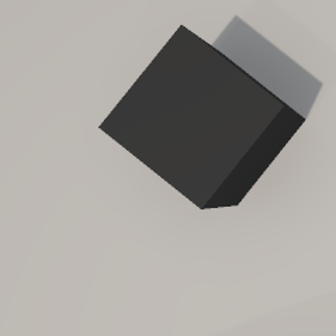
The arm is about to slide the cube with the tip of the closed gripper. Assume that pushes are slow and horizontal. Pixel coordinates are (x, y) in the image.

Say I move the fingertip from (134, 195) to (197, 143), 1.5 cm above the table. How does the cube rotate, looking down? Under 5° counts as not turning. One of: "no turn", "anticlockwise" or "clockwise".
no turn
